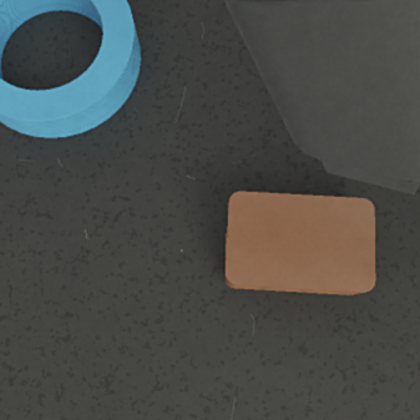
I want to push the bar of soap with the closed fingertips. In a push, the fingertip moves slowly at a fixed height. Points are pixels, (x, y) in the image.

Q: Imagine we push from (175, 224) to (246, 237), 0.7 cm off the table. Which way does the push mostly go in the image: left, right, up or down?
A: right

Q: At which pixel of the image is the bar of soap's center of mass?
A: (296, 244)

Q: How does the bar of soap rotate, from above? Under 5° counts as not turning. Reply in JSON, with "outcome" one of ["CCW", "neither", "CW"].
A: {"outcome": "neither"}
